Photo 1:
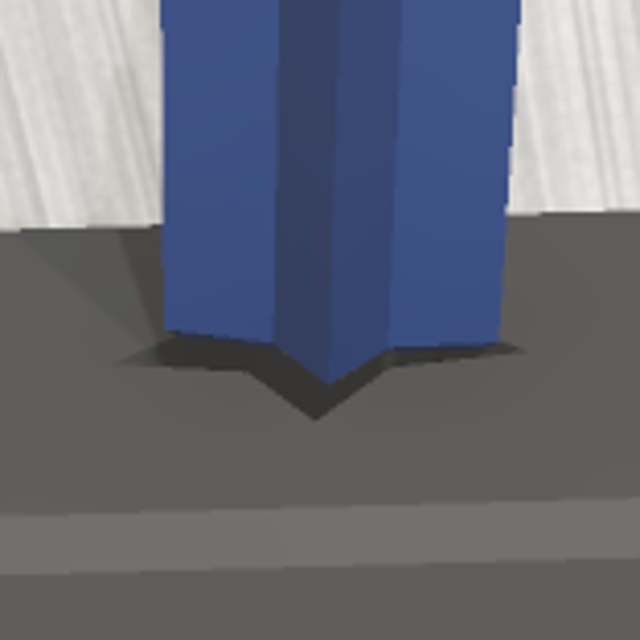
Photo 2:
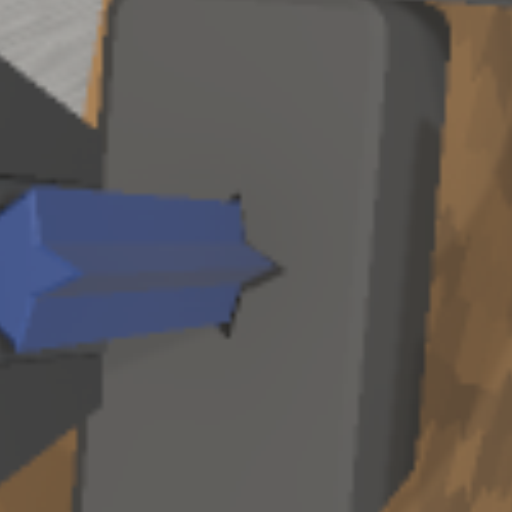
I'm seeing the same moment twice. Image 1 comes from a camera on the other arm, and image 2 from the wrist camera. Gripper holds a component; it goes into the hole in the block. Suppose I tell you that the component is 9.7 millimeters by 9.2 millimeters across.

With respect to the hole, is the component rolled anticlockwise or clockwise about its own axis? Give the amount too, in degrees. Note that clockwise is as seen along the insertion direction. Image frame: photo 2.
0.0°
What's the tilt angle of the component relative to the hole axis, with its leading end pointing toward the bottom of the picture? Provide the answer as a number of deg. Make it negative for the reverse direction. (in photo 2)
4.4
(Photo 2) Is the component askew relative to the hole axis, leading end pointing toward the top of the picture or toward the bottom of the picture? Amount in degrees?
4.4° down
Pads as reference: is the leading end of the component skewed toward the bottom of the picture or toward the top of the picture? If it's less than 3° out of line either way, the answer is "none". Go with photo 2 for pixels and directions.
none
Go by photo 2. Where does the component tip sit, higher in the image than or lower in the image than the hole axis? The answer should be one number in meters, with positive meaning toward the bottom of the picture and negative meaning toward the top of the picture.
-0.0003
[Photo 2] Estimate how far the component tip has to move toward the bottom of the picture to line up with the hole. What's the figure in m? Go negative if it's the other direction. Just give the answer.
0.0003
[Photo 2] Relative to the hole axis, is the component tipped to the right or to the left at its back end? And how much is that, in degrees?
0.2° left
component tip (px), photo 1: (332, 324)
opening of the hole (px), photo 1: (321, 331)
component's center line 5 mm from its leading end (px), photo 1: (337, 158)
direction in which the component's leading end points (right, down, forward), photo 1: [-0.04, 0.81, 0.58]
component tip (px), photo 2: (215, 260)
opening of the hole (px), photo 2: (209, 264)
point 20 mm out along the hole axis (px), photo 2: (156, 286)
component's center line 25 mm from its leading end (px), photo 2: (146, 262)
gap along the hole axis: 0.0004 m
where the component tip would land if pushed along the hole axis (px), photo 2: (216, 260)
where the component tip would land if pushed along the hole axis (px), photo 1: (332, 337)
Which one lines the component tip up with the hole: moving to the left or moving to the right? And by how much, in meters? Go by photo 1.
0.0003 m left
